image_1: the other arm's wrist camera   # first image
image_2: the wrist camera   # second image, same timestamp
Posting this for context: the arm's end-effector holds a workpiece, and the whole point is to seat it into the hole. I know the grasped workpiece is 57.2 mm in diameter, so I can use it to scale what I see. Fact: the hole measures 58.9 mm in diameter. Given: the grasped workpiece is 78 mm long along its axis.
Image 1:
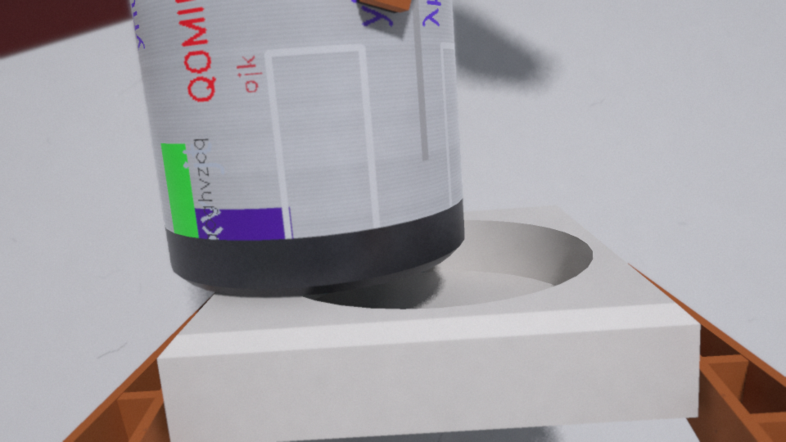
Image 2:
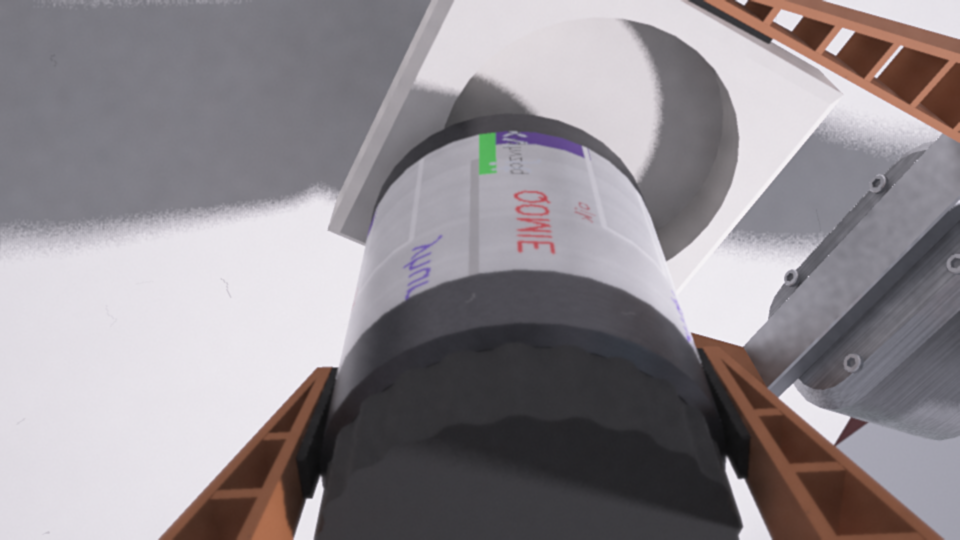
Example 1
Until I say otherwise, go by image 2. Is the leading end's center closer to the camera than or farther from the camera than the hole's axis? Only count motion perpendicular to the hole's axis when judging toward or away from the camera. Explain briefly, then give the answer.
Image 2: leading end at (508, 237), hole at (587, 166)
Image 1: leading end at (322, 252), hole at (430, 254)
Let g be the gap along the axis, d the offset away from image 2's camera, and s the offset to the right in image 2
s ≈ -17.9 mm
In image 2 it looks 10.0 mm out along the axis: 0.47 g + 0.87 d + 0.11 s = 10.0
In image 1 it looks 1.8 mm out along the axis: 0.96 g - 0.16 d - 0.21 s = 1.8
Solving: g = 0.2 mm, d = 13.6 mm
=> farther
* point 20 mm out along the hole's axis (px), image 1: (423, 149)
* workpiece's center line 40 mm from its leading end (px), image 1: (300, 46)
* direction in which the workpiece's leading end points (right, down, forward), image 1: [0.08, 0.97, 0.21]
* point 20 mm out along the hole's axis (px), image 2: (600, 219)
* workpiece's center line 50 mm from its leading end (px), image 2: (518, 408)
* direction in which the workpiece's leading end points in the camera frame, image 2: [0.00, -0.57, 0.82]
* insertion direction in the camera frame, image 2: [0.00, -0.57, 0.82]
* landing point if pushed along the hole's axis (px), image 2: (508, 236)
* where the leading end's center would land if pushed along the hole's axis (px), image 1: (322, 253)
